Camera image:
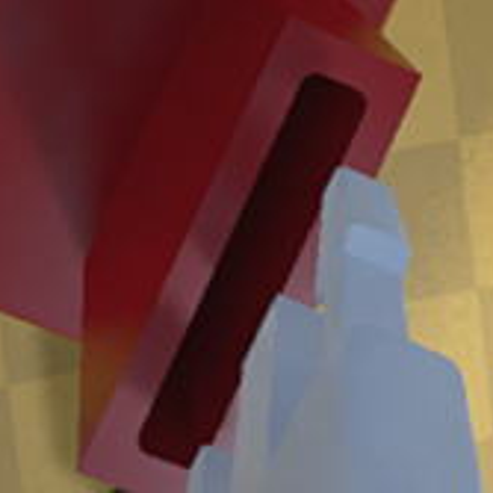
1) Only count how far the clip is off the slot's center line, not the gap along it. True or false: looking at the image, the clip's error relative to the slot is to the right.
True
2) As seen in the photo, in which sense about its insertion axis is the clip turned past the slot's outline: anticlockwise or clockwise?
anticlockwise
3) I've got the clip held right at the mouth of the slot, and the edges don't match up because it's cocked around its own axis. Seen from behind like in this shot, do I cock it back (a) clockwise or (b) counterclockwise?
a
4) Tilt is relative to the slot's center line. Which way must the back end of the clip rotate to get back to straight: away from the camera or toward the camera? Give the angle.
Toward the camera, 4°
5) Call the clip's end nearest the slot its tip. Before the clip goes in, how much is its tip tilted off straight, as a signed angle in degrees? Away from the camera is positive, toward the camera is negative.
-4°
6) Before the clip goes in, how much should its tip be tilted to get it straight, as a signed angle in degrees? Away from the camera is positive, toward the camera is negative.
+4°
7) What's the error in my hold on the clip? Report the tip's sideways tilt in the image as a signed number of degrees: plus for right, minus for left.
13°
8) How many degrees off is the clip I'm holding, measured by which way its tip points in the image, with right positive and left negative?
13°
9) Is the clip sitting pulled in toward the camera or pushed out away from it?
Pushed out away from the camera, 3 mm.
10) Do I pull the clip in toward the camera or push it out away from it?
Pull it in toward the camera, 3 mm.
